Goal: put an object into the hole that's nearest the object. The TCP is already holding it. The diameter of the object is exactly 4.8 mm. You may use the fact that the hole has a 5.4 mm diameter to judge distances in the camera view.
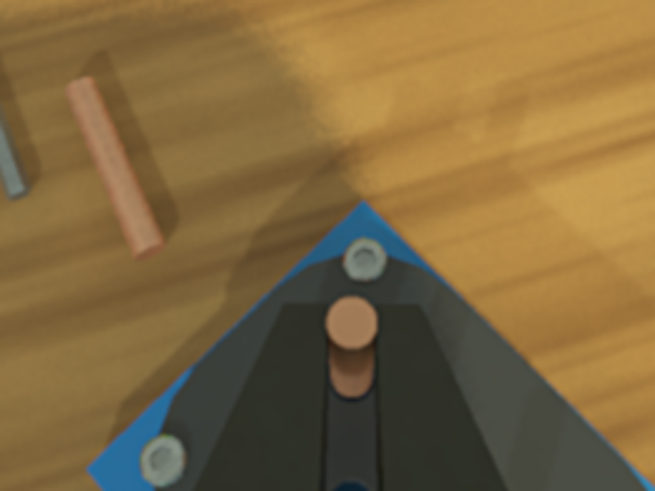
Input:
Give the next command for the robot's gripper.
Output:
It's lined up and straight, so guide it straight in.
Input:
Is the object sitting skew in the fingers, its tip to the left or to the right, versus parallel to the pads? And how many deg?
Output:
0°
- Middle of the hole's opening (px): [351, 377]
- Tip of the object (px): [351, 375]
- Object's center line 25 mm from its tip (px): [351, 329]
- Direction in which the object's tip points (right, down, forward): [0.03, 0.50, 0.86]
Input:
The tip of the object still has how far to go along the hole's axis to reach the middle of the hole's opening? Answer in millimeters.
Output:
Hard to tell from nearly end-on: about 0 to 9 mm. A look from the side would settle it.
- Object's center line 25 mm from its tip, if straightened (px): [352, 331]
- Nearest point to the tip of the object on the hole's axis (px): [351, 372]
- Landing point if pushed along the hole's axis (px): [351, 379]
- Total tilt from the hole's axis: 0°
